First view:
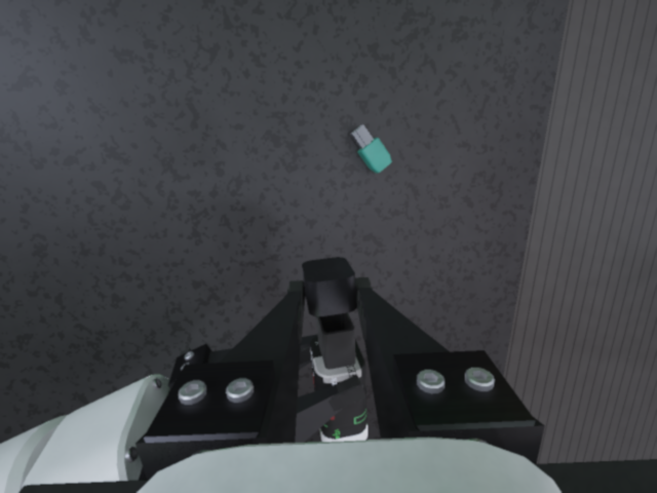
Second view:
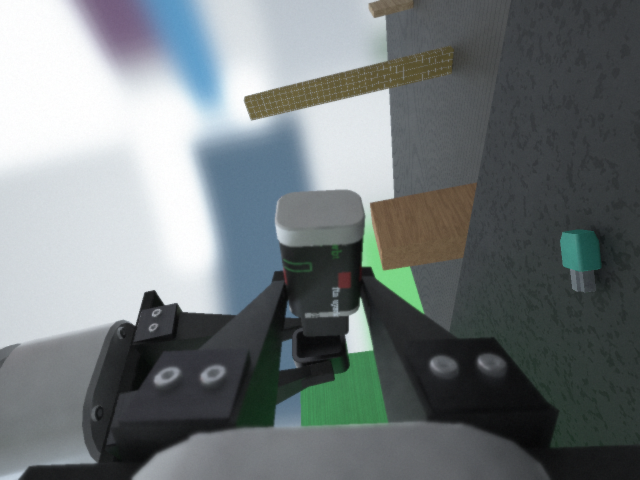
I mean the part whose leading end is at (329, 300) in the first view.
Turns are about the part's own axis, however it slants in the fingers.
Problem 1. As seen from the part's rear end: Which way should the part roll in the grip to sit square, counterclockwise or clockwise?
clockwise
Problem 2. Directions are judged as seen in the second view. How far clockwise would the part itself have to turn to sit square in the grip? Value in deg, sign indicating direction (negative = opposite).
-7.2
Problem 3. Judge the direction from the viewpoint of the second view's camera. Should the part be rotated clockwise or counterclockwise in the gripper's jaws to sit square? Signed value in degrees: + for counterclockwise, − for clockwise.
7.2
